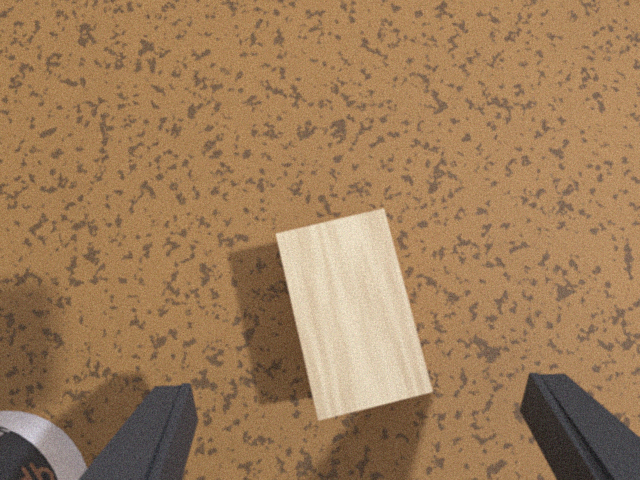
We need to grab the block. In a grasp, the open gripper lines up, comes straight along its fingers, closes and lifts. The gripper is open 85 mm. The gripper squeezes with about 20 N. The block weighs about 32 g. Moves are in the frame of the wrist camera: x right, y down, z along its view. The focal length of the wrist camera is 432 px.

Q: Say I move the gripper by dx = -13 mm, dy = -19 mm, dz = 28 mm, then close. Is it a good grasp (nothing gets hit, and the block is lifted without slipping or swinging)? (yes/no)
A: yes

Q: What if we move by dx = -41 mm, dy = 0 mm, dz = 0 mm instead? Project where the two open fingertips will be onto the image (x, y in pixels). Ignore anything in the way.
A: [35, 401] and [364, 391]

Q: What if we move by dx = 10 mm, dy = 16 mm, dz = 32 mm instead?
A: [252, 415] and [507, 407]

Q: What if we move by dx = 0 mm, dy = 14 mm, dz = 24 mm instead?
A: [217, 418] and [487, 409]

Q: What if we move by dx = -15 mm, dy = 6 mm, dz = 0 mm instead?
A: [135, 425] and [464, 414]

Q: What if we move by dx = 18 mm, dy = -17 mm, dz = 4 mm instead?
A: [266, 332] and [581, 323]
